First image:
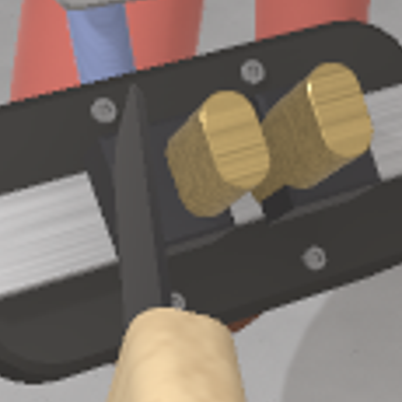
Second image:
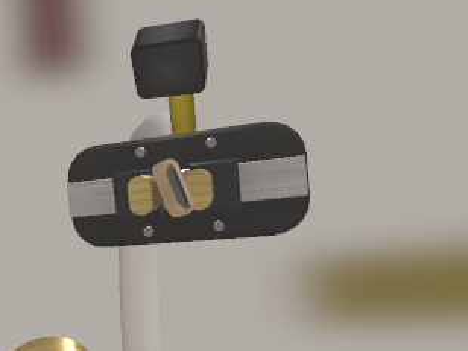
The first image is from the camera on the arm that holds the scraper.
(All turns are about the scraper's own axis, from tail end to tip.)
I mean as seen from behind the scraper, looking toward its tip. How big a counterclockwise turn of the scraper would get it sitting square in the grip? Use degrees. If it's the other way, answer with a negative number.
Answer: 16

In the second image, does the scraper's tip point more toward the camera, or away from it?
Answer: Toward

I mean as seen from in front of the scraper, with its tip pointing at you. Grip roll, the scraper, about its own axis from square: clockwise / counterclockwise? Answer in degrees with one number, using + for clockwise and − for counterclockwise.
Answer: -16

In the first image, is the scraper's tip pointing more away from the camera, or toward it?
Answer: Away
